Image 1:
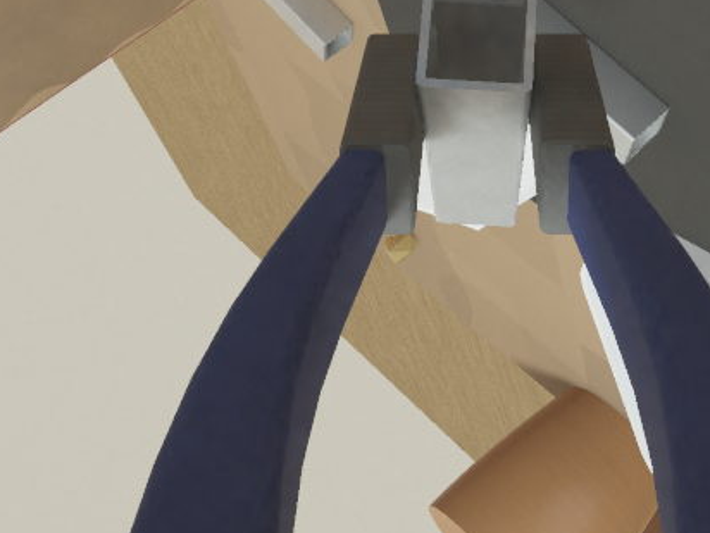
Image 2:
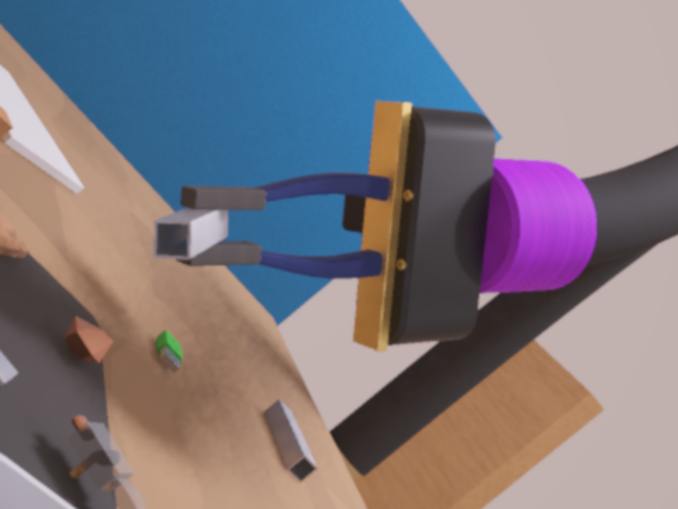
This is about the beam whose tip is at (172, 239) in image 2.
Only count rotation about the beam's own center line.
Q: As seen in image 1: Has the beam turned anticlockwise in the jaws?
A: no
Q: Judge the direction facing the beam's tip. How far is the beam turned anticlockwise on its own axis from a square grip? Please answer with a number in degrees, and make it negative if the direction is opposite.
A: 4
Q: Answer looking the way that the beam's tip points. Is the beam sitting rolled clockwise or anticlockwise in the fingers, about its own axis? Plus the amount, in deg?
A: clockwise, 4°
